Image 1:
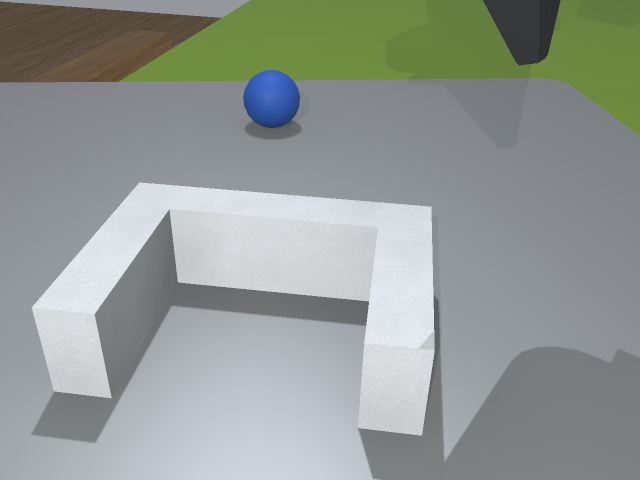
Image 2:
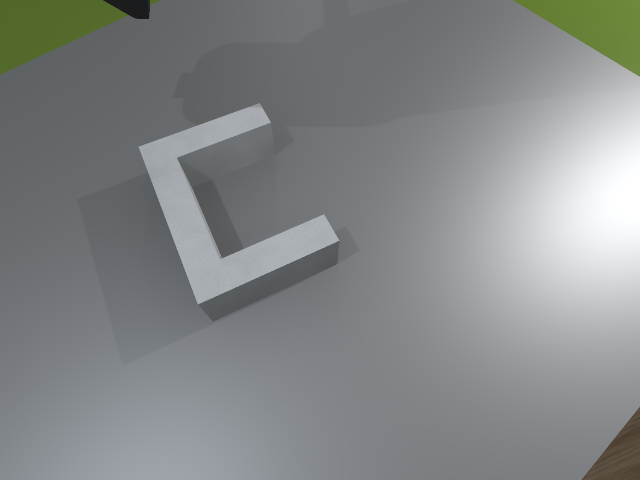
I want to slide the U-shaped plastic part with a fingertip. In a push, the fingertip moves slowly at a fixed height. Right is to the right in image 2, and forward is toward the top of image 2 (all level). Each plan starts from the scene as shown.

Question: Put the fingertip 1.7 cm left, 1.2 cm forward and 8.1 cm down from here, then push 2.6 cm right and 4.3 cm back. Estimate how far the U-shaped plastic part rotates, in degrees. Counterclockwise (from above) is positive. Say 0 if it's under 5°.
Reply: 0

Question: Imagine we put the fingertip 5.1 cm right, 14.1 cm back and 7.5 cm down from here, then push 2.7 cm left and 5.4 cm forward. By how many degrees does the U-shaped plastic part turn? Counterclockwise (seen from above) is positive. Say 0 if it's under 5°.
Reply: -13

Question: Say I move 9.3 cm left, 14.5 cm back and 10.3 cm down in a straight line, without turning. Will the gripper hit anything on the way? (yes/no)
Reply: yes

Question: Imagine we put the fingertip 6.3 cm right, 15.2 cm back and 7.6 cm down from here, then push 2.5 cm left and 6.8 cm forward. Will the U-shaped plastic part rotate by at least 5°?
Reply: No

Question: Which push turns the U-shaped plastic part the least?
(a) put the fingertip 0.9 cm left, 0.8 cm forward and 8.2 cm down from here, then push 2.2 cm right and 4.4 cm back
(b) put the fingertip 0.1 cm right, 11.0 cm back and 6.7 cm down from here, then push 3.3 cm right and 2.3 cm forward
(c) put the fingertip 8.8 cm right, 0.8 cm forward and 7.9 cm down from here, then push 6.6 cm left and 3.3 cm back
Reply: (a)
